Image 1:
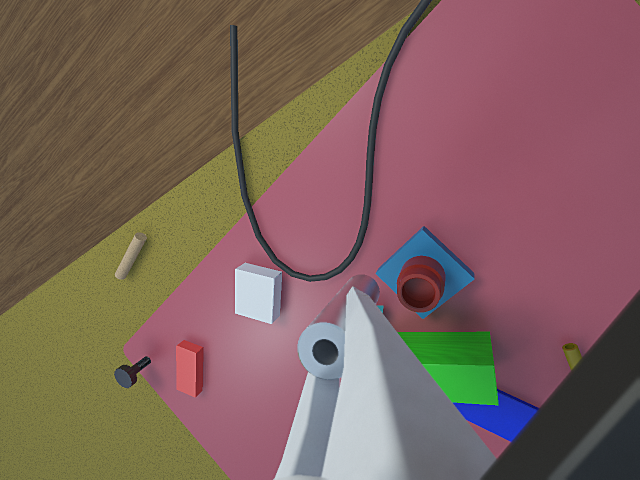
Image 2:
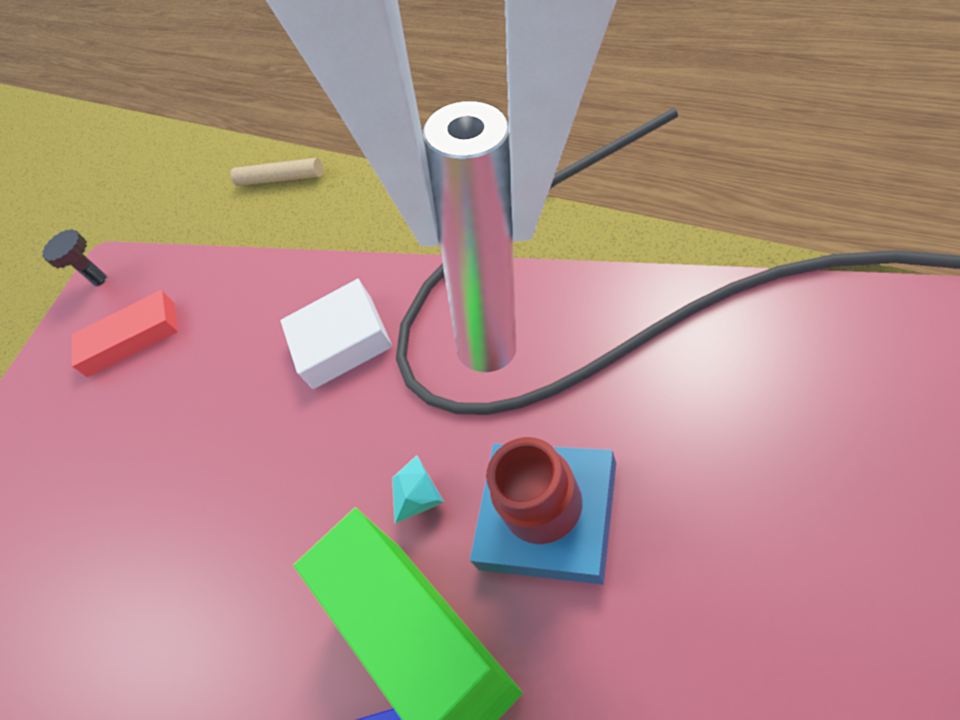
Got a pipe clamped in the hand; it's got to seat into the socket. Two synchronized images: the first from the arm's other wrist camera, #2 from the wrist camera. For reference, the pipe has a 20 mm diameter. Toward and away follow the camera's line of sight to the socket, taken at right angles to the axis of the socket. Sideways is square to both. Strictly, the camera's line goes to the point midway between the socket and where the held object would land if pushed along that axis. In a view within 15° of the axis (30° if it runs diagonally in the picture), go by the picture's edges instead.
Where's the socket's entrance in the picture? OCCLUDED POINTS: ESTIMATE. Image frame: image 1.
(418, 293)
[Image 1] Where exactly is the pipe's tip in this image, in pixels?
(362, 291)
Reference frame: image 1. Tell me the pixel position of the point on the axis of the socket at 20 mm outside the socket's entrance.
(414, 308)
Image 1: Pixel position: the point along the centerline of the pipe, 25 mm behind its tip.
(355, 303)
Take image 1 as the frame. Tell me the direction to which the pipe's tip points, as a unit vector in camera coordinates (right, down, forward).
[0.25, -0.09, 0.96]
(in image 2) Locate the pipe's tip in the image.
(486, 347)
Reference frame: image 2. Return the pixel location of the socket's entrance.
(523, 471)
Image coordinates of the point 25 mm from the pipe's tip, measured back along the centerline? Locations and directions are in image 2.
(481, 299)
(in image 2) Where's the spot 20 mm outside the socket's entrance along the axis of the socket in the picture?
(508, 445)
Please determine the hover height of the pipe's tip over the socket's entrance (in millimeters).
33
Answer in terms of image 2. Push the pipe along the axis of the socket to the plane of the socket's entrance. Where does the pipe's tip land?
(511, 396)
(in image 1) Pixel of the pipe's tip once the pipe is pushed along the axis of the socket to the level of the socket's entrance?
(374, 270)
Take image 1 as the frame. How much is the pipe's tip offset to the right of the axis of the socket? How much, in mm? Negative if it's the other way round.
-30
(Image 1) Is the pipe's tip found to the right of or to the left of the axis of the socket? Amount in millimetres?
30 mm left
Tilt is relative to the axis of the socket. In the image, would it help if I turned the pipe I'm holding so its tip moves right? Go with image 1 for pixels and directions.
Yes
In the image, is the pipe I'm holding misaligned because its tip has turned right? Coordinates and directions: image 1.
No
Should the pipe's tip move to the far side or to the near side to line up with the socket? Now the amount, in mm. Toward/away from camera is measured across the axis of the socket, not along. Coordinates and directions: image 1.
3 mm to the far side
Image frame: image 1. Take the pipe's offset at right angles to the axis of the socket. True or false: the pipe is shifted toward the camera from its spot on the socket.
True
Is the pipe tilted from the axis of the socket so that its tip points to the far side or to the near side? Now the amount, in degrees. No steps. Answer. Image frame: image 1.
13 deg to the far side
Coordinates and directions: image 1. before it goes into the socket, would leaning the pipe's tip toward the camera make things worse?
no
